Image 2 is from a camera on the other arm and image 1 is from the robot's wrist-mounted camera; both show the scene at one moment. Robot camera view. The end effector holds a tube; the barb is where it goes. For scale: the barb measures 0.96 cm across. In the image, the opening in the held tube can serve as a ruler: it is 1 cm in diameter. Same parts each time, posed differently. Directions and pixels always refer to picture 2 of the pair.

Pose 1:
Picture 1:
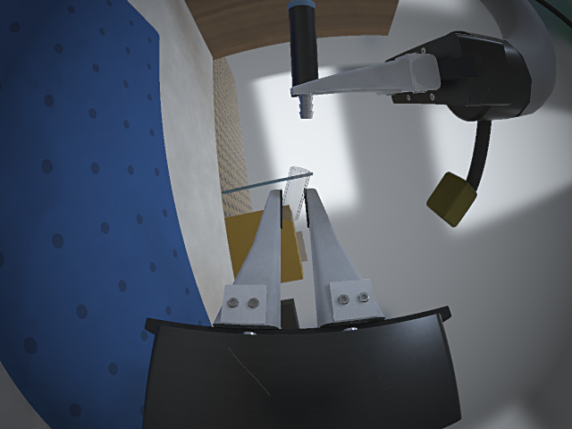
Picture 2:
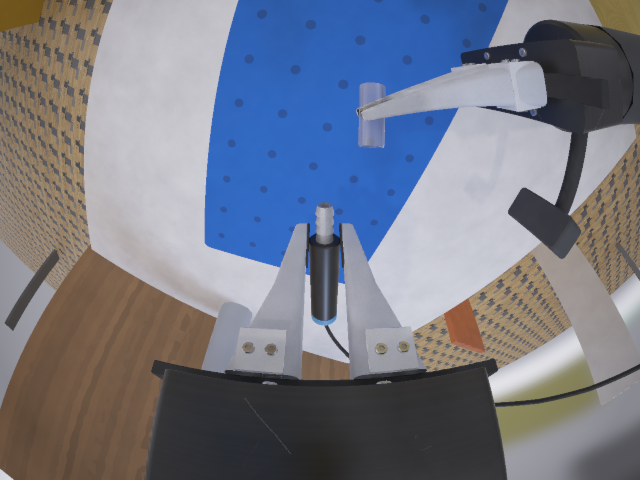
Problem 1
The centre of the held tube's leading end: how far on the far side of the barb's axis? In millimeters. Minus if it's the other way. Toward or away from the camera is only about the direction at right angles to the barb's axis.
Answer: 7.7

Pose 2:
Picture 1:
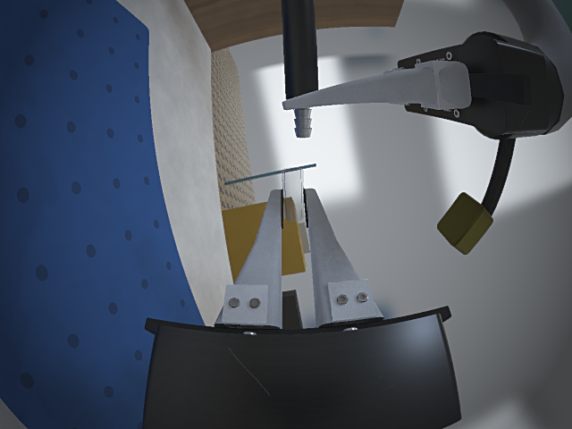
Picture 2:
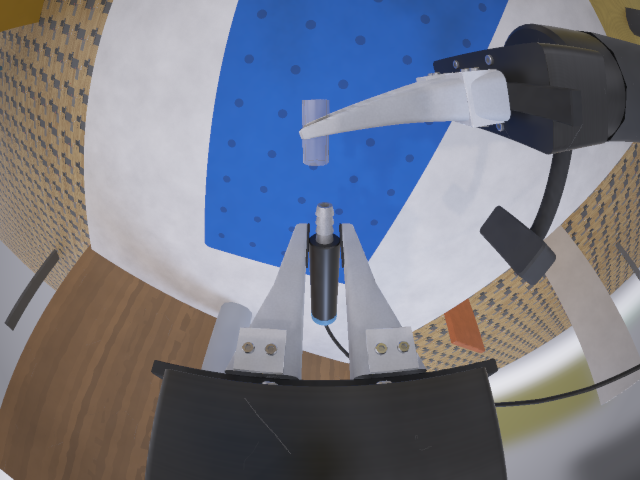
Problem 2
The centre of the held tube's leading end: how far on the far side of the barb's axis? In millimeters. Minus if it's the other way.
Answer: 6.6

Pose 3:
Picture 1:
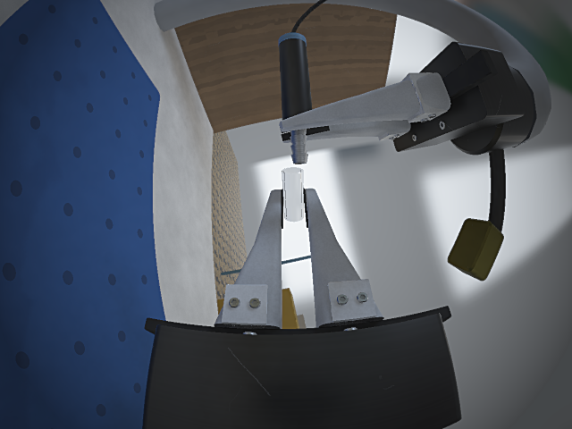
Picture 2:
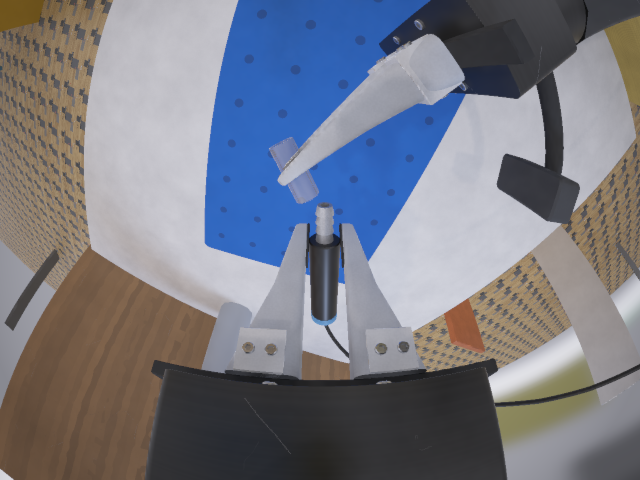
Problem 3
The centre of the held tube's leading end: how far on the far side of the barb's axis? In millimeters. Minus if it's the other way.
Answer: 4.4

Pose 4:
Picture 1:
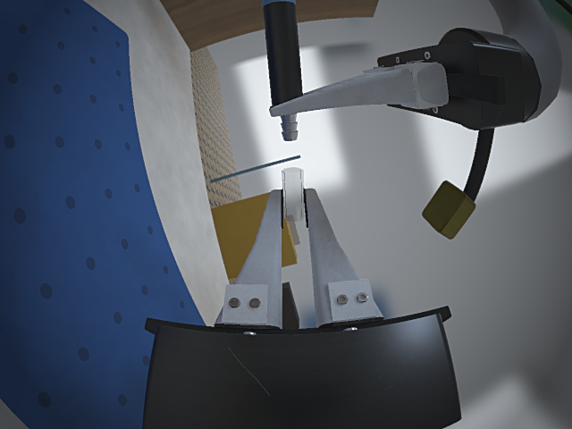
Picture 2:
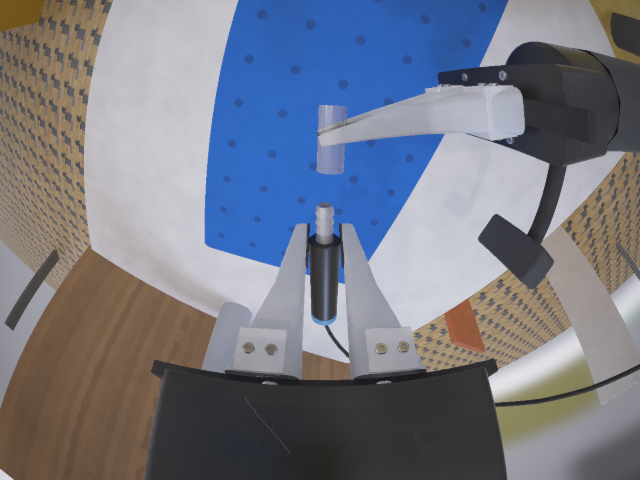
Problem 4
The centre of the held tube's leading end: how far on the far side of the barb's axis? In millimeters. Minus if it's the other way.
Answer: 0.3

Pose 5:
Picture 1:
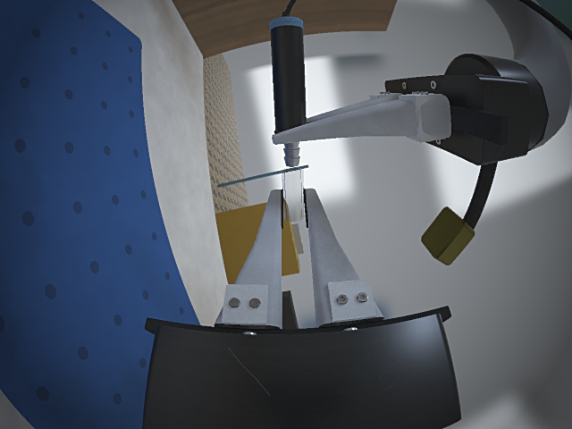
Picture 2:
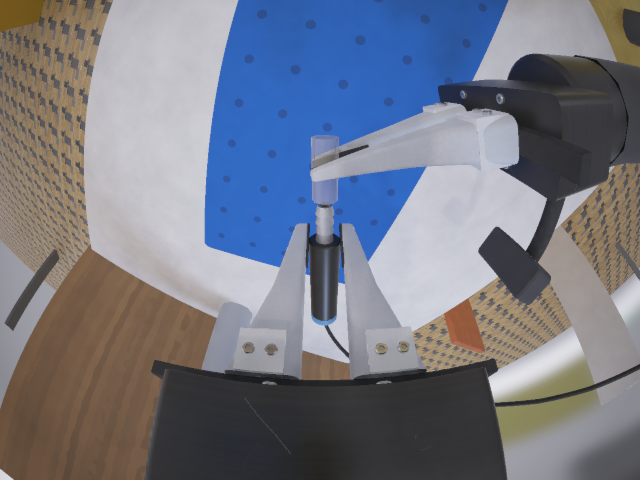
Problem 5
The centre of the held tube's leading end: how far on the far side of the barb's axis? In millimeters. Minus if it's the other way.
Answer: 0.0

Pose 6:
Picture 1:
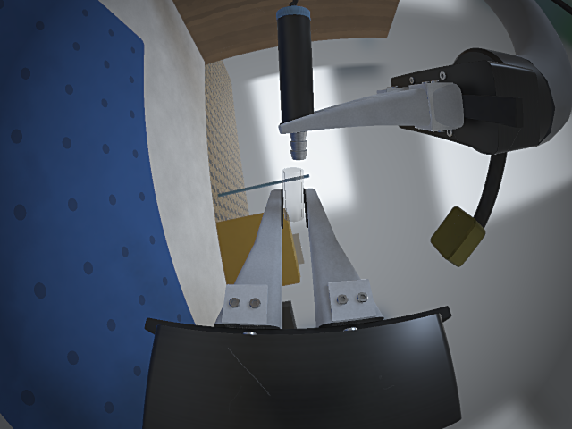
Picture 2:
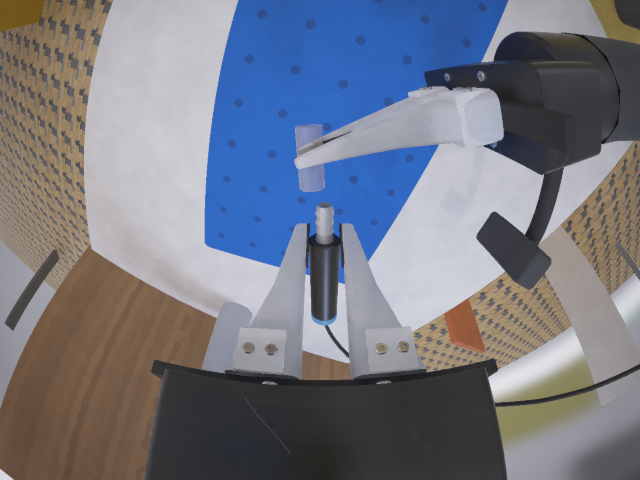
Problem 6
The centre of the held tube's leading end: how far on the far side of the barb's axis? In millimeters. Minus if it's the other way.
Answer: 3.7
